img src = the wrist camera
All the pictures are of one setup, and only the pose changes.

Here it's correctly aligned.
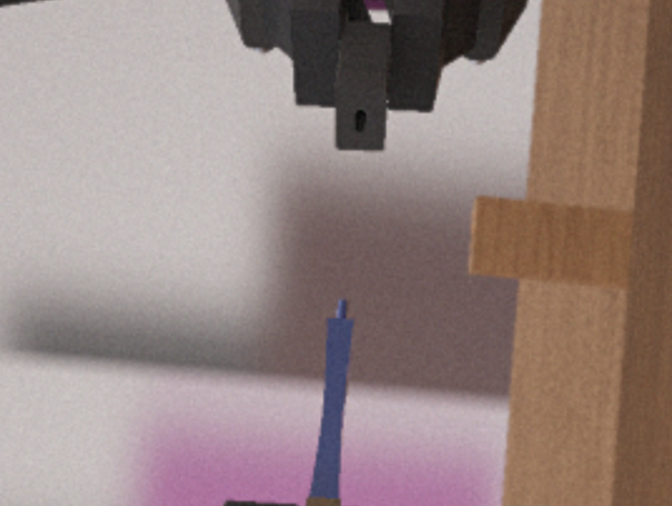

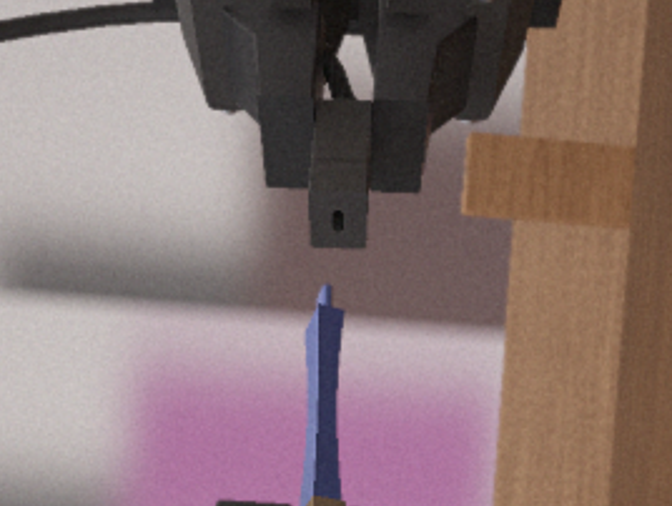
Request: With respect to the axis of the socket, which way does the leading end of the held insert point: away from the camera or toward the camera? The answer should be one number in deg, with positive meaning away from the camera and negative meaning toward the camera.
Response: 0

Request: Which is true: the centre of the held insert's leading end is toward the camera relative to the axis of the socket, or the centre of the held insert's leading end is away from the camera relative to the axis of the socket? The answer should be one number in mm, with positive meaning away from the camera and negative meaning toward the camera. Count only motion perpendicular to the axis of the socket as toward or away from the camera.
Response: -2.6

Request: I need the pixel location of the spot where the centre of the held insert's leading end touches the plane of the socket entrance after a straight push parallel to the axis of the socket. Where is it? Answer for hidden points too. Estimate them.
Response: (331, 208)

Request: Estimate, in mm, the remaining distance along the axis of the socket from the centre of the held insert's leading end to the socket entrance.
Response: 18.5 mm

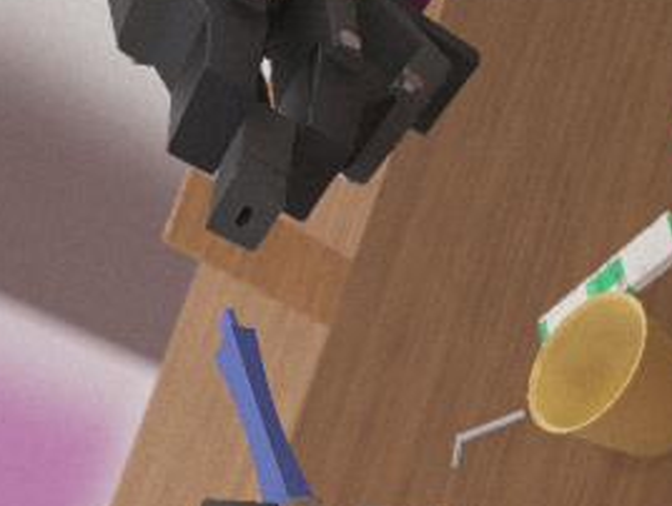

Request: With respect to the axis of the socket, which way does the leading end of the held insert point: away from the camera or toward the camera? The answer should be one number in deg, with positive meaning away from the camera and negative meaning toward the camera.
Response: 6

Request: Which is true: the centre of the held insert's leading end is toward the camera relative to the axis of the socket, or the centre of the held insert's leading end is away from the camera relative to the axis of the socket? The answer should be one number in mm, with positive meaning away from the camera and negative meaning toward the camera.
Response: 0.0

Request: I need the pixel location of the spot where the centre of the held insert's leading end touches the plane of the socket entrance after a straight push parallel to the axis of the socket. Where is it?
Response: (244, 216)

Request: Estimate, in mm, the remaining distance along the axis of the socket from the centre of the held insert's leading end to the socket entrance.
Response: 24.5 mm

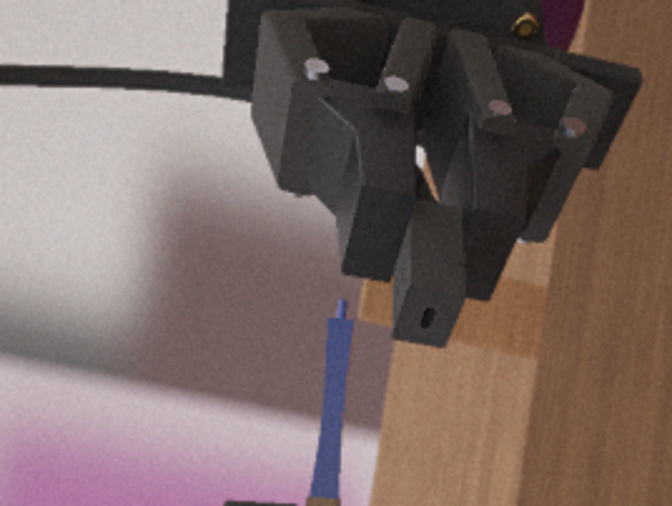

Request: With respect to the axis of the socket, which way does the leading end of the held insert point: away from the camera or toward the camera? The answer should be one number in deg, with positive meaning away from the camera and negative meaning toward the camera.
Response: -2

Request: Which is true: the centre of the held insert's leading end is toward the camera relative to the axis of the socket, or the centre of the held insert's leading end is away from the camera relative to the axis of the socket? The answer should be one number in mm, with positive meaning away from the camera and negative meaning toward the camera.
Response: -6.4

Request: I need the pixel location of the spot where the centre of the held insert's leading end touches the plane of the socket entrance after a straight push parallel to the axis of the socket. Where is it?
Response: (344, 287)

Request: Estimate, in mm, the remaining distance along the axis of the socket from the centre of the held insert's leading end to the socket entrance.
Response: 4.9 mm

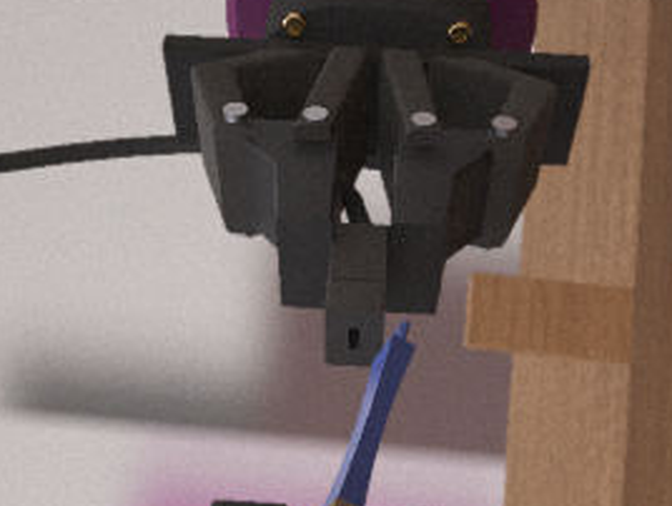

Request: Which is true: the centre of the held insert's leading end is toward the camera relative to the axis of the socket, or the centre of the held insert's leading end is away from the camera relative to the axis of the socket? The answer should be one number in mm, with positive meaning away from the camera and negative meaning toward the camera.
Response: -3.8

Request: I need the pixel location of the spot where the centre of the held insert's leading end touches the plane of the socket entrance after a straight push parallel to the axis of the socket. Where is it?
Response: (403, 324)

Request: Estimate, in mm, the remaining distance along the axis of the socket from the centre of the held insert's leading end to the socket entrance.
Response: 0.9 mm

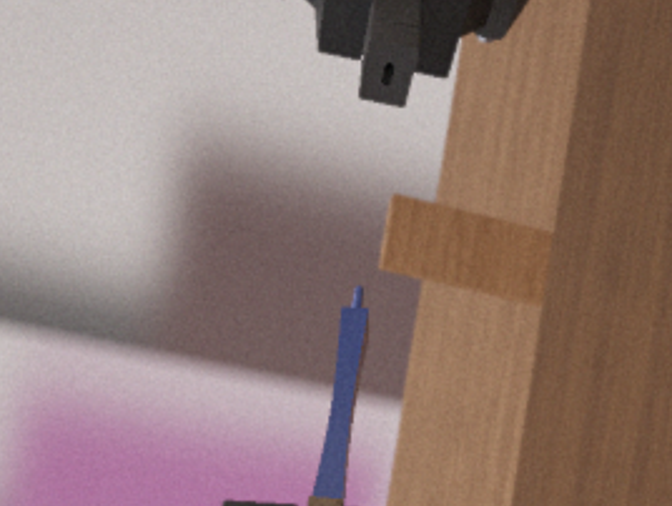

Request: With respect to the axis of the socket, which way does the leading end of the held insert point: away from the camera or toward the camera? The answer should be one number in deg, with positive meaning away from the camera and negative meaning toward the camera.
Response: -4

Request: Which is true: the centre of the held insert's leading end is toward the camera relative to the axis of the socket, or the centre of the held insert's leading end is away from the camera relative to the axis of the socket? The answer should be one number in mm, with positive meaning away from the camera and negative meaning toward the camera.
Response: -2.4

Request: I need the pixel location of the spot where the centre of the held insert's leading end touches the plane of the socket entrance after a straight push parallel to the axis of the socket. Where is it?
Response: (378, 62)

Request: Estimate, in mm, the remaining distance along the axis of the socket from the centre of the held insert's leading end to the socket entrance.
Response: 64.9 mm

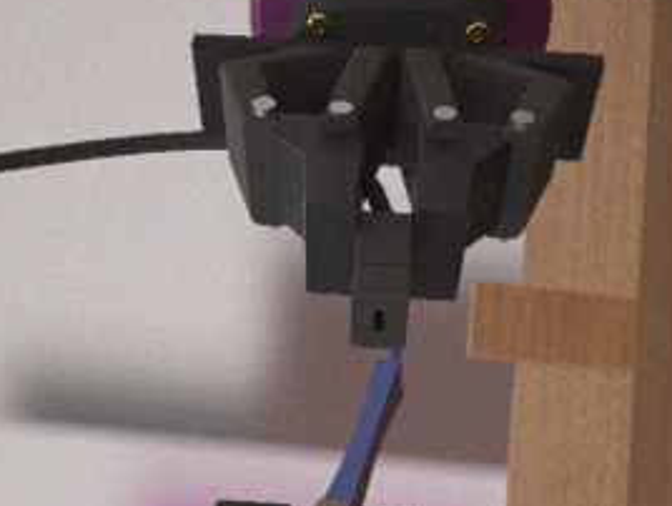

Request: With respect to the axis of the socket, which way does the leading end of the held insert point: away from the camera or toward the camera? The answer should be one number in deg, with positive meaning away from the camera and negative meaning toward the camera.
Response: 7

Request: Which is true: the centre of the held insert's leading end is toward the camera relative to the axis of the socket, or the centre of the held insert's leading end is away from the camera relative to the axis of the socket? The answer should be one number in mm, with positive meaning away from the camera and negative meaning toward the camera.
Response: -0.1

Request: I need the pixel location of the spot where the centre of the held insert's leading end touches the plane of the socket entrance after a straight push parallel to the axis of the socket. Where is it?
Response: (398, 322)

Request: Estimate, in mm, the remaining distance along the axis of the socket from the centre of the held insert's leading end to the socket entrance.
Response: 8.8 mm

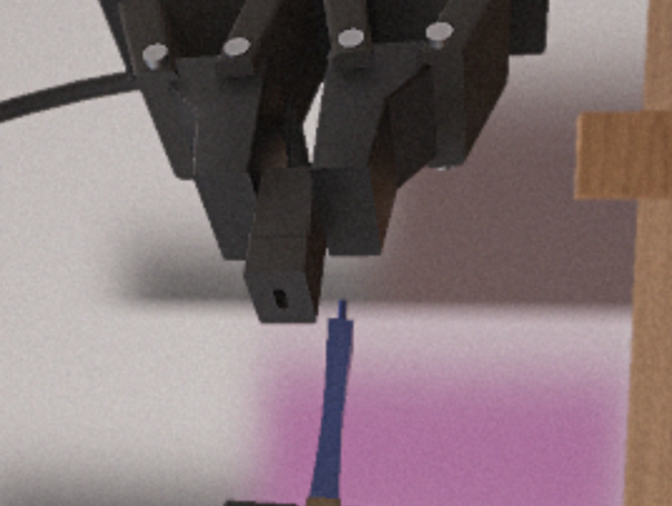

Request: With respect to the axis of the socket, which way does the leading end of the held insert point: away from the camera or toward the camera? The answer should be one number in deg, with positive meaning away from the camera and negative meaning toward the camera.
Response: 5

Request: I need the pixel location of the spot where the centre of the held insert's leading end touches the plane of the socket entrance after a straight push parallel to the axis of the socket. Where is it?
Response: (343, 303)

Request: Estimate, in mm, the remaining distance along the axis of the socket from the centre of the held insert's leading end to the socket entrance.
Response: 0.9 mm
